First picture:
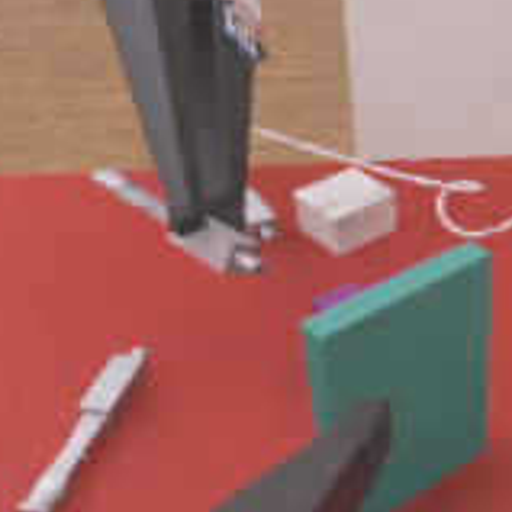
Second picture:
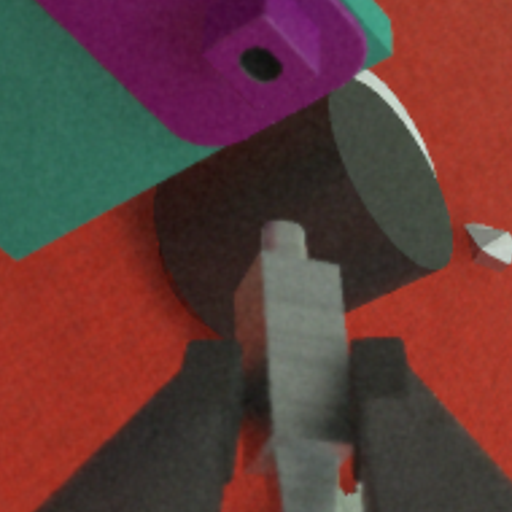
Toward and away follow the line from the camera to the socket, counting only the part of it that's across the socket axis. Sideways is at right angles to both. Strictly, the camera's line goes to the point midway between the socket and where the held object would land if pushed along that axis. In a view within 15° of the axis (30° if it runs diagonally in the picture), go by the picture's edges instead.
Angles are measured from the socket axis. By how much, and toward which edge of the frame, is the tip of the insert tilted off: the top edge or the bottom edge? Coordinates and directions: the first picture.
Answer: 6.7° toward the top edge
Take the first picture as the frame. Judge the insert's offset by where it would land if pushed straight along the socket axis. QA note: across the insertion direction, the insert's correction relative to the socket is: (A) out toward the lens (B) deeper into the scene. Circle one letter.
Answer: B
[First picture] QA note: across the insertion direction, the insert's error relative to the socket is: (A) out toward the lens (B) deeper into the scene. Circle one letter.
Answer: A
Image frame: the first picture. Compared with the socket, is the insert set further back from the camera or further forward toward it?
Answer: Further forward
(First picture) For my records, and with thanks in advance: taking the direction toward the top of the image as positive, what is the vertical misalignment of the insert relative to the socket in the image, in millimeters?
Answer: -5.1 mm
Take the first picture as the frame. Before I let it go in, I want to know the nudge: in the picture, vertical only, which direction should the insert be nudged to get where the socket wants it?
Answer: Up
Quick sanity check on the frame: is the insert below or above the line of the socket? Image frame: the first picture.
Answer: Below
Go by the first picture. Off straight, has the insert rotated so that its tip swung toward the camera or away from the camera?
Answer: Away from the camera
